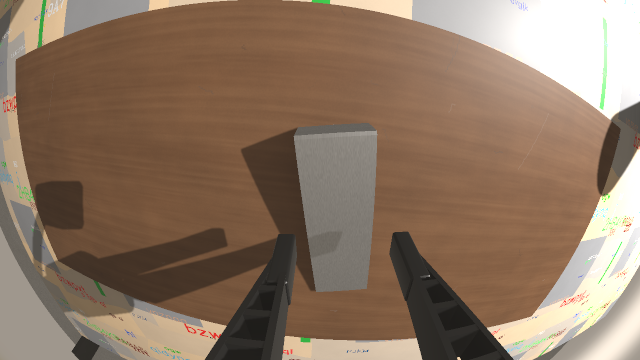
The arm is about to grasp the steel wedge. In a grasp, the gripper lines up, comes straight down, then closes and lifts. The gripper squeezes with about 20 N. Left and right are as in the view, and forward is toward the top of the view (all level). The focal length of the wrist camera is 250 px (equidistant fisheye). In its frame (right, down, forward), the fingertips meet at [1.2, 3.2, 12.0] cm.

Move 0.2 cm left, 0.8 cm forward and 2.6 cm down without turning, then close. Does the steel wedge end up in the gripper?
Yes

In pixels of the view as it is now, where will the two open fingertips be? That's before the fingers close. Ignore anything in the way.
[296, 206] and [378, 205]
